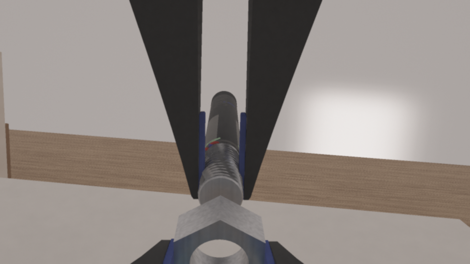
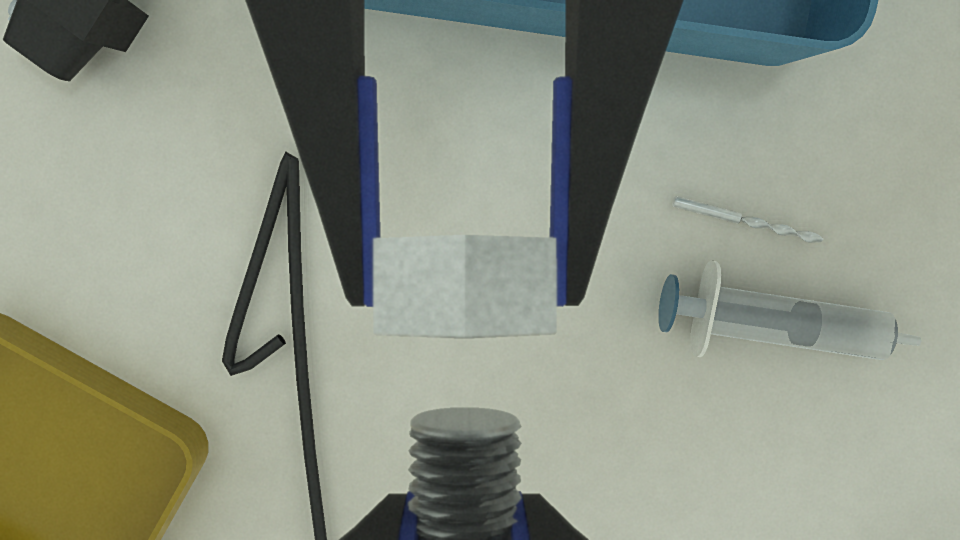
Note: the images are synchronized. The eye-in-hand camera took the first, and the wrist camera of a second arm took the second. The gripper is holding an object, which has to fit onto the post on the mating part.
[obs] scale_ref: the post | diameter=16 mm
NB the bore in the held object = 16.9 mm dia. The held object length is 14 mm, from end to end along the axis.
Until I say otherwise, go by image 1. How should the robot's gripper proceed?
Swing the object's back end 3° toward the camera, pivoting on its leading end. Move the object 7.8 mm toward the camera. Then guide it straight on.
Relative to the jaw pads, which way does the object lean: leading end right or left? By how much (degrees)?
0°
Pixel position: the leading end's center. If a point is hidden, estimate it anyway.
(219, 235)
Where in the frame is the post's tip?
(220, 197)
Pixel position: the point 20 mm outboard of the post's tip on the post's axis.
(219, 229)
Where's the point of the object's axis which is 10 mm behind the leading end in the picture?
(219, 256)
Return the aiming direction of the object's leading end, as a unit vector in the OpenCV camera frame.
[-0.02, -0.35, 0.94]
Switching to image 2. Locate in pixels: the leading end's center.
(465, 331)
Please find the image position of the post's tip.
(465, 418)
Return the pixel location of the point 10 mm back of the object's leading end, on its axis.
(465, 265)
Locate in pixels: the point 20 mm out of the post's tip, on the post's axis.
(465, 275)
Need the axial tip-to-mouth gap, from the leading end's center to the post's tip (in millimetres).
11.3 mm
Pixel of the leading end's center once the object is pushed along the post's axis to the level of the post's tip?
(464, 406)
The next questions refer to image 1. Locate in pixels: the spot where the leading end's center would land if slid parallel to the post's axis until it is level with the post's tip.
(220, 217)
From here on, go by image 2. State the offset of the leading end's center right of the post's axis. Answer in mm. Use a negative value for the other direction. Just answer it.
0.0
